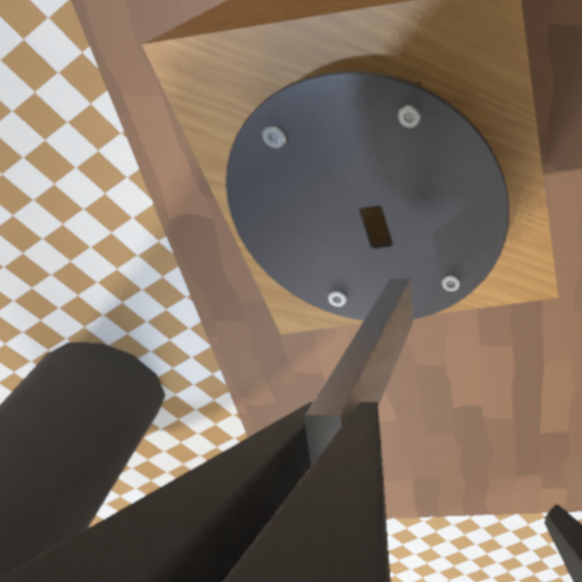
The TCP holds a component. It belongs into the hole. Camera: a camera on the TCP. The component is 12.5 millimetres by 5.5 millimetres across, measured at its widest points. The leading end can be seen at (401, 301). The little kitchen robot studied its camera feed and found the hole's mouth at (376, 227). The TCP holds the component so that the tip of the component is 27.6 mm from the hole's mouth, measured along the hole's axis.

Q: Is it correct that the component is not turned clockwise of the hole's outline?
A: No

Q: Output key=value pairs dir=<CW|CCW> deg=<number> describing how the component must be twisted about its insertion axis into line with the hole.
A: dir=CCW deg=8.4

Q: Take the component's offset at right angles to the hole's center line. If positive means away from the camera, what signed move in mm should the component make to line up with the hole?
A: -3 mm

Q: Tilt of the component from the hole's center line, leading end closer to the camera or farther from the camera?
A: farther

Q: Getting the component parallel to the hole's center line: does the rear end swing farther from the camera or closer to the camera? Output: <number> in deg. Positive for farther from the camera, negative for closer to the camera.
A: +14.6

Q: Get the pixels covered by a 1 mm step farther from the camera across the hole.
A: 3.0

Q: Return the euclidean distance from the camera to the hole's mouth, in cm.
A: 17.9 cm

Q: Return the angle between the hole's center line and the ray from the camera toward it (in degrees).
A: 31.4 degrees

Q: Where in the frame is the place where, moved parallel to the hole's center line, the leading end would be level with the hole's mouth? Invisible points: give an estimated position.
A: (413, 245)

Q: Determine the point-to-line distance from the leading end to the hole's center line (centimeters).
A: 1.2 cm
